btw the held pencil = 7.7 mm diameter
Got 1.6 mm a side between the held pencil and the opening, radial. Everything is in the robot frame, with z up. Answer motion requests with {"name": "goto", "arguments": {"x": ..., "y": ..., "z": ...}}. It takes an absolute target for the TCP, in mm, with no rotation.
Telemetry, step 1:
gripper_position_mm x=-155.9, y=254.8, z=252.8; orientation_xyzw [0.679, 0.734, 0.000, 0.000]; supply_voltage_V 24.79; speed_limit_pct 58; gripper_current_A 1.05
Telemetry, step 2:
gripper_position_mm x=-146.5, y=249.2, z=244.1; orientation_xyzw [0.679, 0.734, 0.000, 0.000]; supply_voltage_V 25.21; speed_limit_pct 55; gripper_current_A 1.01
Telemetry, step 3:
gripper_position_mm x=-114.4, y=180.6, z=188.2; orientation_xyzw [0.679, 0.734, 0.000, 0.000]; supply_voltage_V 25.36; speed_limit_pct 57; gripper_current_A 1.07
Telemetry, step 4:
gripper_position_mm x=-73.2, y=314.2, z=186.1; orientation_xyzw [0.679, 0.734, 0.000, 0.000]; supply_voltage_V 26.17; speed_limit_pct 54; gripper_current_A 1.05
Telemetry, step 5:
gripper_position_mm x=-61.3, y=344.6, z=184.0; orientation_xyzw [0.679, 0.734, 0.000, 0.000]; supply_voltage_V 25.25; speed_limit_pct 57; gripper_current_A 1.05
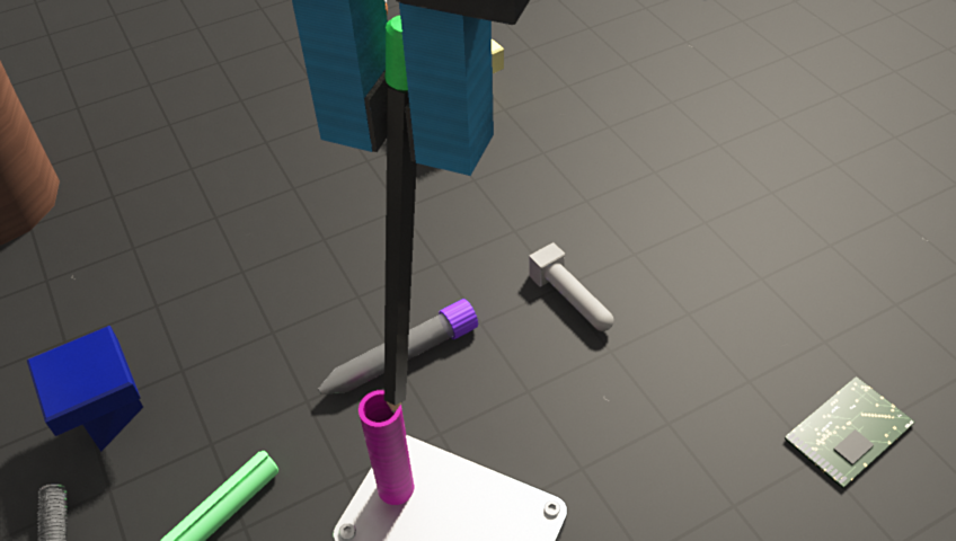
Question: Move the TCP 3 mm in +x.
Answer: {"name": "goto", "arguments": {"x": -58.3, "y": 344.6, "z": 184.0}}

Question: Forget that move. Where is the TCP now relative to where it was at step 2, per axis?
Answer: x=85.2, y=95.4, z=-60.1
